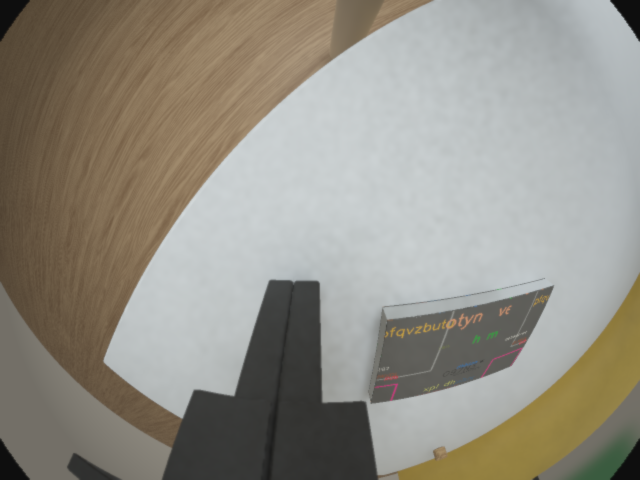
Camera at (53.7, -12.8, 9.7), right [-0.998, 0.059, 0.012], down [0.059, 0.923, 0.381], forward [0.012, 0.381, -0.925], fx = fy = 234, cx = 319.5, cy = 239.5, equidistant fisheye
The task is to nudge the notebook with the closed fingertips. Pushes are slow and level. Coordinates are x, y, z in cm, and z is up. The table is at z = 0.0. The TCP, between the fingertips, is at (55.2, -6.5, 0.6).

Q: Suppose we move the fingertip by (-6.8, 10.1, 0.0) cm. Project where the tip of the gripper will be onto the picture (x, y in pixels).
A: (401, 388)

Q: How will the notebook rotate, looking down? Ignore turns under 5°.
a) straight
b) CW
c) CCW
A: c

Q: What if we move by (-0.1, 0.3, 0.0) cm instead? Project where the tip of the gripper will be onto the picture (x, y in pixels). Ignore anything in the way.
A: (297, 296)
